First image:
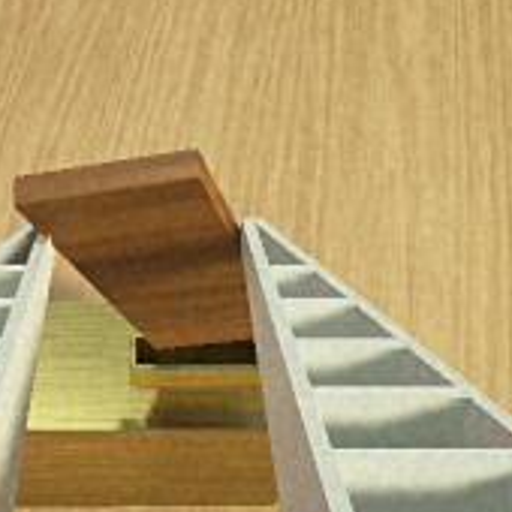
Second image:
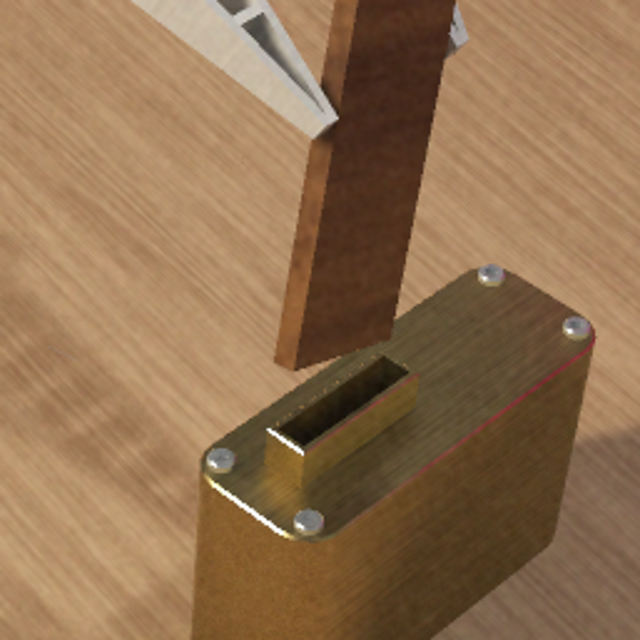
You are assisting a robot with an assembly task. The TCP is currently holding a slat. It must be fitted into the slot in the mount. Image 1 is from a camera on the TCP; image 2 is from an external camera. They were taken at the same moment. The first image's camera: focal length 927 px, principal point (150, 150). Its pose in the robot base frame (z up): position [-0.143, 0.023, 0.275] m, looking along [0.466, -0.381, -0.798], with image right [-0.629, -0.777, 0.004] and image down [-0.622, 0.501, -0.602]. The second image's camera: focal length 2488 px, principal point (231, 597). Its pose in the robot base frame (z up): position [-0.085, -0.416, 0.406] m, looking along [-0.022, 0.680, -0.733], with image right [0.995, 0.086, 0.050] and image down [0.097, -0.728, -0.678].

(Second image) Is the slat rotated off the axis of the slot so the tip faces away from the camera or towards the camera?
towards

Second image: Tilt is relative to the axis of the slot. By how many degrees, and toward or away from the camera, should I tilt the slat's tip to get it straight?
18 degrees, away from the camera.

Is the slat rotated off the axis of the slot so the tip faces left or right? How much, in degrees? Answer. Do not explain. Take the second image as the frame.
4 deg left

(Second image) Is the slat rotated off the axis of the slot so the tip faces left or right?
left

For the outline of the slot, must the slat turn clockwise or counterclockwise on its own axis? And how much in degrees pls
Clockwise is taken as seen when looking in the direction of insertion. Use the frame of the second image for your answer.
0 deg

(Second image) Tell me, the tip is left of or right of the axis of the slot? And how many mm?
3.3 mm left
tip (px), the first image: (219, 331)
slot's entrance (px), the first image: (202, 350)
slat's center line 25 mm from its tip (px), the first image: (192, 295)
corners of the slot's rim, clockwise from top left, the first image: (135, 336), (267, 337), (269, 364), (135, 364)
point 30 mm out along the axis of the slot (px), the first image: (209, 289)
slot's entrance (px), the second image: (344, 400)
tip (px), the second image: (333, 351)
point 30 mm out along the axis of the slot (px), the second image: (357, 284)
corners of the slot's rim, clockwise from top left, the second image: (277, 429), (384, 355), (409, 372), (303, 447)
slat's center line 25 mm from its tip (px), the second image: (354, 231)
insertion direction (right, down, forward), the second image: [-0.05, 0.68, 0.73]
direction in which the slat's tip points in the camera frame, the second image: [-0.15, 0.86, 0.48]
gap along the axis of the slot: 13.8 mm
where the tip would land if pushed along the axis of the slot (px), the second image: (327, 403)
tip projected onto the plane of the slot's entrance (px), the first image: (215, 357)

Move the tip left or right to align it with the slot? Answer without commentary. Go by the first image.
left
